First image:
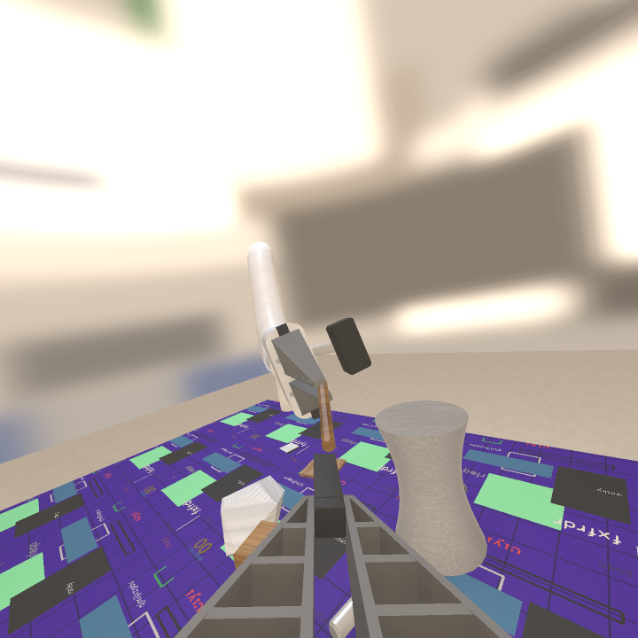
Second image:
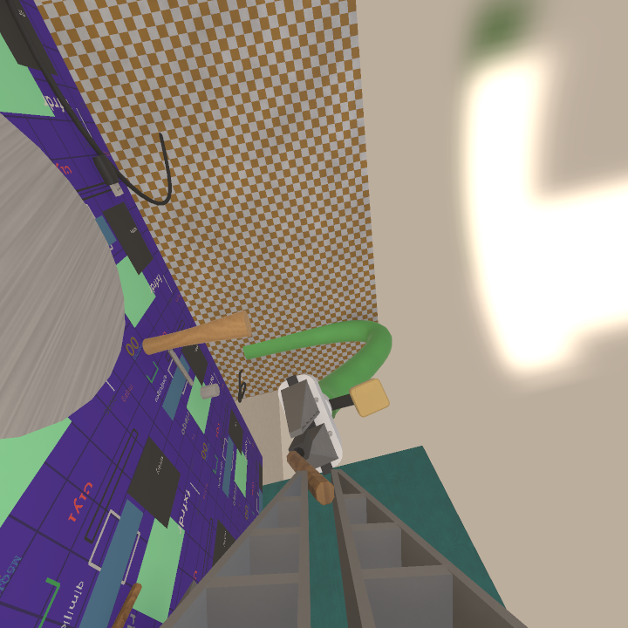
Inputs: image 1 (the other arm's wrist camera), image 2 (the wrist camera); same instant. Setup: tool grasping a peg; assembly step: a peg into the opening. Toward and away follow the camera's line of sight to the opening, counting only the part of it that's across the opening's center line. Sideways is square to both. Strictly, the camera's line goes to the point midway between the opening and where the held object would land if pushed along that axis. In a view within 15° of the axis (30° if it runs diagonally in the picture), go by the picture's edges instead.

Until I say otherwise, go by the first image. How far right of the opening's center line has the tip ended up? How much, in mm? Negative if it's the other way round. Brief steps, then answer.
Tip at (328, 446), opening at (324, 464)
Gap along the axis ≈ 18.0 mm
Pushed straight in, it lands at (331, 463)
Its miss has a component of 7.1 px right
Scale that way ≈ 2.24 px/mm
Offset = 7.1 / 2.24 = 3.2 mm
=> +3.2

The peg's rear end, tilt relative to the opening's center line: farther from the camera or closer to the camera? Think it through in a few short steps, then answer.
Tip at (328, 446)
50 mm back along its center line: (323, 393)
If it were straight, that would be at (324, 415)
The difference has a component of 22.9 px closer to the camera
At about 1.48 px/mm, that's 22.9 / 1.48 = 15.5 mm
Its rear end leans asin(15.5 / 50) = 18° that way, so its tip points farther from the camera
=> Closer
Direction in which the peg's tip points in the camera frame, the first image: [0.04, 0.31, -0.95]
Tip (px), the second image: (292, 457)
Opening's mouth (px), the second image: (298, 453)
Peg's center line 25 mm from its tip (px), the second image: (302, 467)
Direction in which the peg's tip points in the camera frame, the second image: [-0.24, 0.28, 0.93]
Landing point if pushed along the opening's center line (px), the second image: (296, 448)

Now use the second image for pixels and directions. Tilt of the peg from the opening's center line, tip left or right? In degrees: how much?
13° left
